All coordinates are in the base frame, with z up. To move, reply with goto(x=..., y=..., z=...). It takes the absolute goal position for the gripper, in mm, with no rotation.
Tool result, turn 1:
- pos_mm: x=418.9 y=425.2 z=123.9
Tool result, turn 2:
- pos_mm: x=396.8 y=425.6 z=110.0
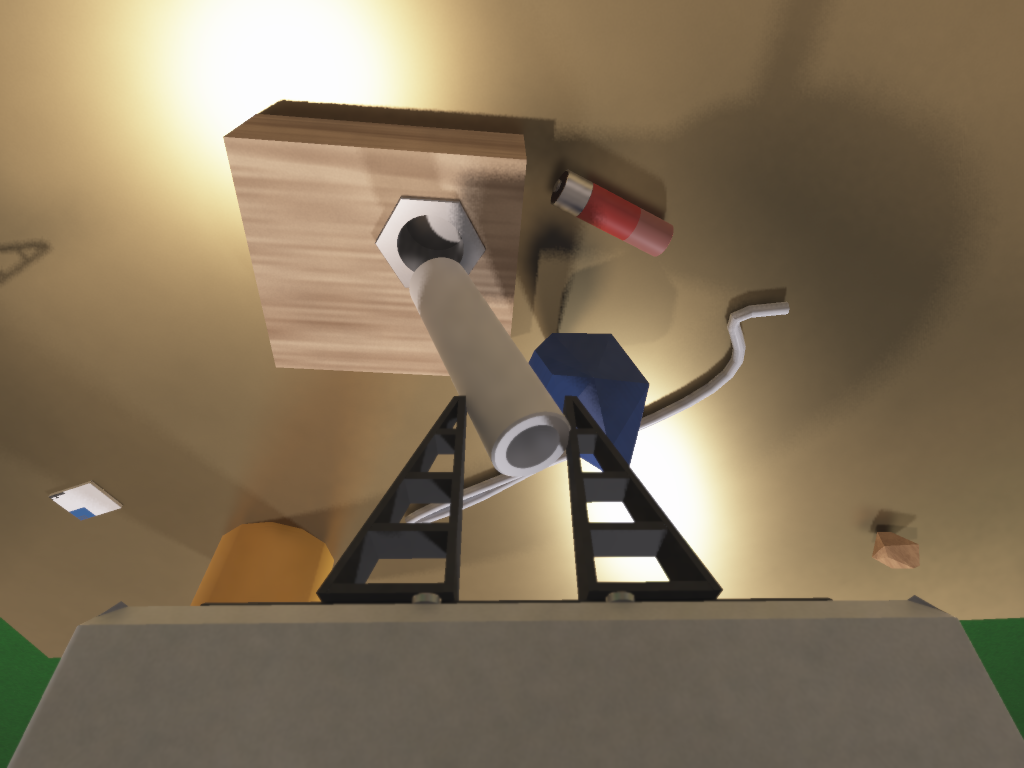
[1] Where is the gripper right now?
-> x=396.8 y=425.6 z=110.0
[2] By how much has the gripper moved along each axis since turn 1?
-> x=-22.1 y=0.4 z=-13.9
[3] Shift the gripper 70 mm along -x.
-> goto(x=326.8, y=425.6, z=110.0)
